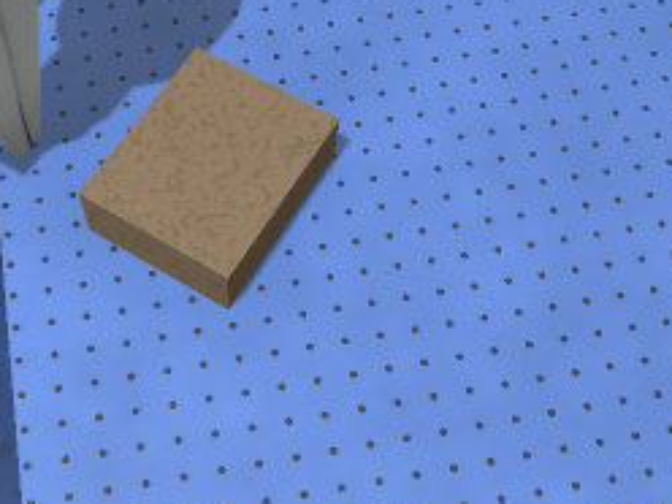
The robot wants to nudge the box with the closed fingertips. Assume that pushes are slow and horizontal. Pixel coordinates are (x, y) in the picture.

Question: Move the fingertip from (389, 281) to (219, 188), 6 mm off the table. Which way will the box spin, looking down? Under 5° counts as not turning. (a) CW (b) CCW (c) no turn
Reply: c
